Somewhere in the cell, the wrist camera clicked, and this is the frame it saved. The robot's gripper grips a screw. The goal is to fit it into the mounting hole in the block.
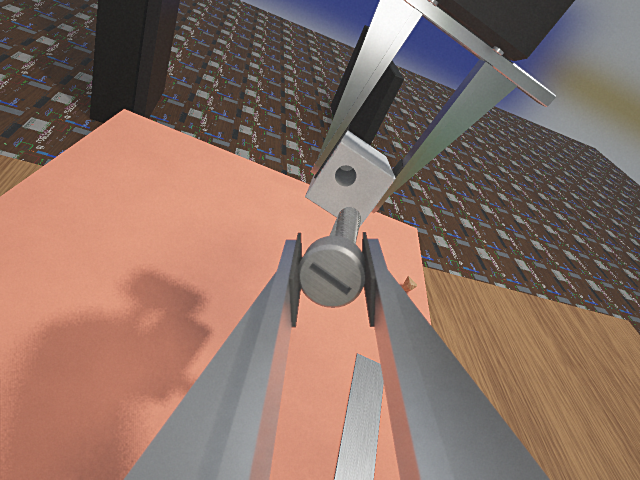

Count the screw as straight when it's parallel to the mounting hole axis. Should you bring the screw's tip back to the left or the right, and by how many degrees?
The left, 4.2°
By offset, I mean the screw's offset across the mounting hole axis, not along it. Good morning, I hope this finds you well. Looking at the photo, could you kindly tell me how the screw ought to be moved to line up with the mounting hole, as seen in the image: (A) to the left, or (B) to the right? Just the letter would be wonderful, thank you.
A
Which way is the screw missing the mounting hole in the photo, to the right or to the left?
It's missing it to the right.
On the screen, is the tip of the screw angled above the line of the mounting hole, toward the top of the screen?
No
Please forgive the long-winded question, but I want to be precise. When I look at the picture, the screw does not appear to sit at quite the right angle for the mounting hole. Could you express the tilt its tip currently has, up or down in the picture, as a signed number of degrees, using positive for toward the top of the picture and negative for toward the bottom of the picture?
-2.5°
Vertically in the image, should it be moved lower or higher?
Higher
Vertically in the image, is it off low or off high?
Low
